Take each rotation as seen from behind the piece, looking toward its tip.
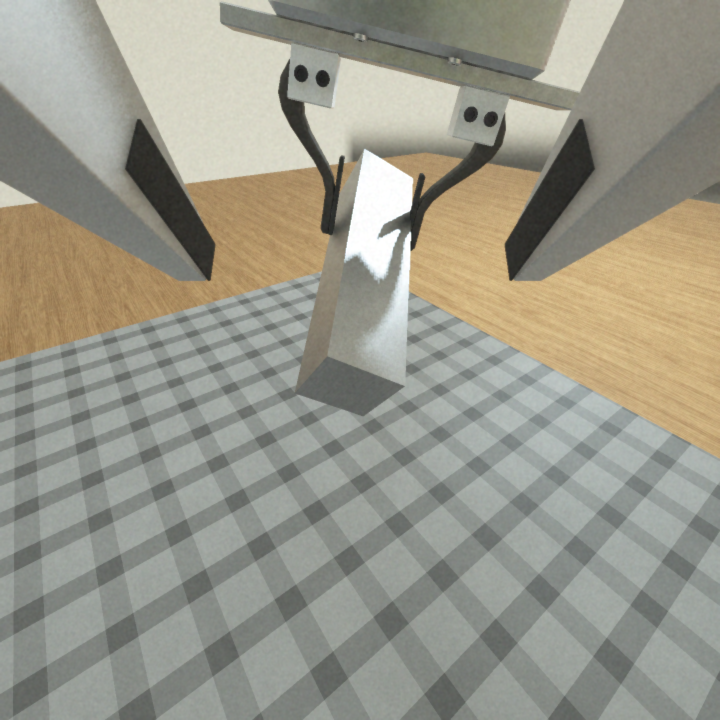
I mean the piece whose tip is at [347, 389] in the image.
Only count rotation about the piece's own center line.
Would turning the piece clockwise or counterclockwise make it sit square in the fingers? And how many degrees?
Clockwise, 19°

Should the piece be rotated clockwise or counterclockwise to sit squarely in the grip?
Clockwise
